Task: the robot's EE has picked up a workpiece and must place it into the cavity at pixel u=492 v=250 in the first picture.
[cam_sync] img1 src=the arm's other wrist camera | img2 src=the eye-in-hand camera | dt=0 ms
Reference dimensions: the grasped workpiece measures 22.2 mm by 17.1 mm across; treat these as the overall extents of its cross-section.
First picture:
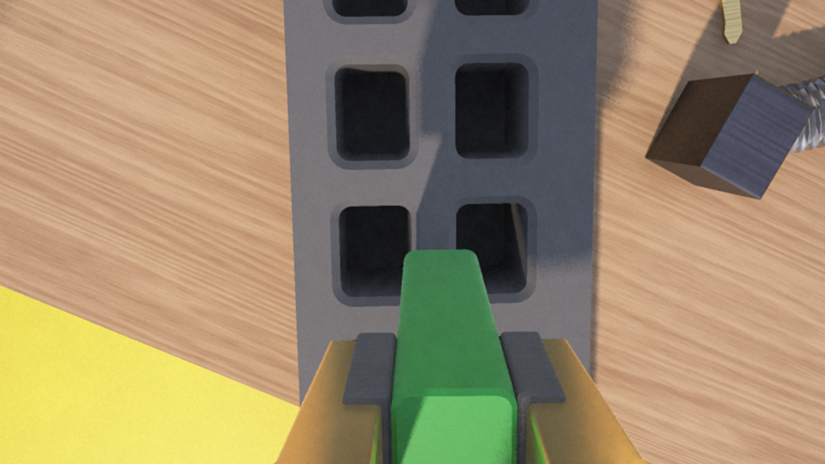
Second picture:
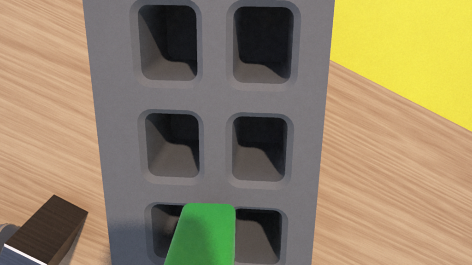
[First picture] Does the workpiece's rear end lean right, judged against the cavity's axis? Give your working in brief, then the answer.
Tip at (440, 294)
50 mm back along its center line: (448, 387)
If it were straight, that would be at (463, 365)
The difference has a component of 15.2 px left
At about 5.9 px/mm, that's 15.2 / 5.9 = 2.6 mm
Its rear end leans asin(2.6 / 50) = 3° that way, so its tip points right
=> no

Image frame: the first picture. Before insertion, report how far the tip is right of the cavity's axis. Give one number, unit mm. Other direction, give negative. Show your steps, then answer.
Tip at (440, 294), cavity at (492, 250)
Gap along the axis ≈ 9.7 mm
Pushed straight in, it lands at (437, 285)
Its miss has a component of 54.6 px left
Scale that way ≈ 4.02 px/mm
Offset = 54.6 / 4.02 = 13.6 mm
=> -13.6

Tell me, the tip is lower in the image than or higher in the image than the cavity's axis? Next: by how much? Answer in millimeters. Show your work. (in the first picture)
Tip at (440, 294), cavity at (492, 250)
Gap along the axis ≈ 9.7 mm
Pushed straight in, it lands at (437, 285)
Its miss has a component of 34.3 px down in the image
Scale that way ≈ 3.95 px/mm
Offset = 34.3 / 3.95 = 8.7 mm
=> lower, 8.7 mm

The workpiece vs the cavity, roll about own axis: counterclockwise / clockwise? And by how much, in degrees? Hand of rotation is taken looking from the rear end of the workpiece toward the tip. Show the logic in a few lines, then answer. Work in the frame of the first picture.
Across its tip, its midline runs from (407, 294) to (473, 294)
Matched to the cavity, that would run from (407, 294) to (473, 294)
So it's rolled about 0°
=> 0°

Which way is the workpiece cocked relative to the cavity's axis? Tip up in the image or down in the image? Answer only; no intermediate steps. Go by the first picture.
up

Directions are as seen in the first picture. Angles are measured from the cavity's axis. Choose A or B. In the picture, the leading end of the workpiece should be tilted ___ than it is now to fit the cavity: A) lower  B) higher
A
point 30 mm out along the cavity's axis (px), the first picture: (514, 276)
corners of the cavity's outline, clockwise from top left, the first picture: (456, 205), (529, 203), (528, 294), (457, 296)
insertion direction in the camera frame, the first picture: [-0.04, -0.15, 0.99]
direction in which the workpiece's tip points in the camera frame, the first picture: [0.01, -0.23, 0.97]
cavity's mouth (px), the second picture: (175, 235)
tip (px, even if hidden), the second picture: (209, 233)
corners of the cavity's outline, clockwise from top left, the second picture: (148, 206), (199, 209), (200, 263), (152, 260)
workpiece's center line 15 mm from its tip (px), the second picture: (204, 258)
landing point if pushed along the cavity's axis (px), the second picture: (213, 217)

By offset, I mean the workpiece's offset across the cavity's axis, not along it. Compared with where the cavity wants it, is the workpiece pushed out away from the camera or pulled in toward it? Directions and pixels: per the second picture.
Pulled in
